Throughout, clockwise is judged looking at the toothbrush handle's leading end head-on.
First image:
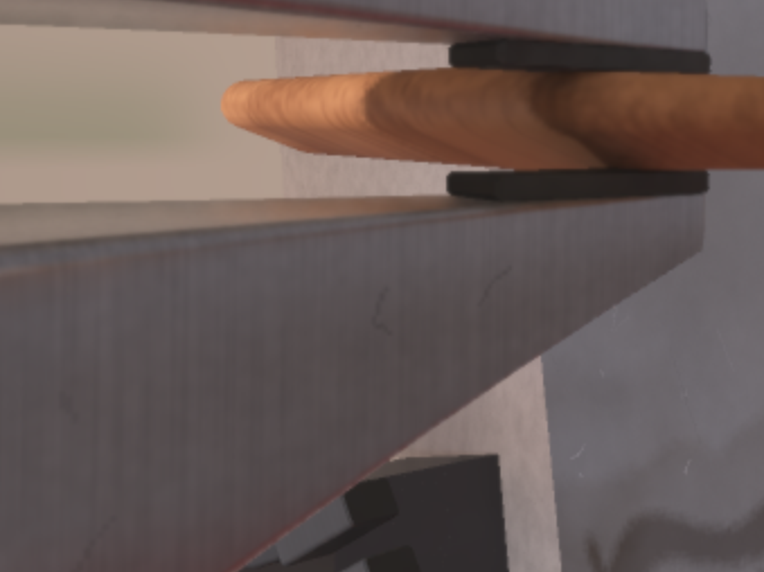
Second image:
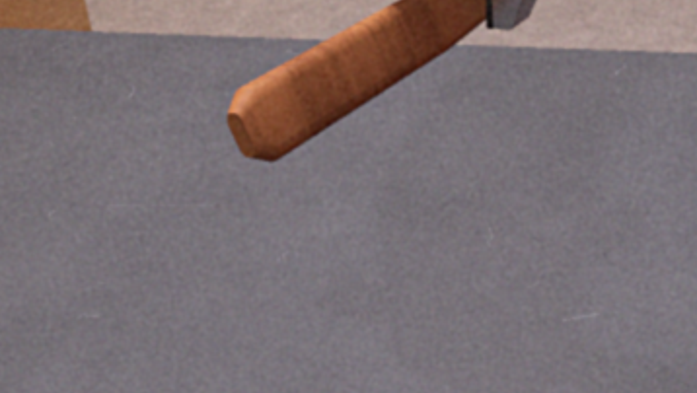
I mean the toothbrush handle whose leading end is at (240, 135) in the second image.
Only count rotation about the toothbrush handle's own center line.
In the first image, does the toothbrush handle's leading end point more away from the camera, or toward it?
Away

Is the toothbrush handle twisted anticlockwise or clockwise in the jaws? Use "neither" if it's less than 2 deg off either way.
Anticlockwise

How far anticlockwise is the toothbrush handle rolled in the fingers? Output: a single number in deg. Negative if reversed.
+23

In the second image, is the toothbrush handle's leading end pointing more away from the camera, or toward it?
Toward
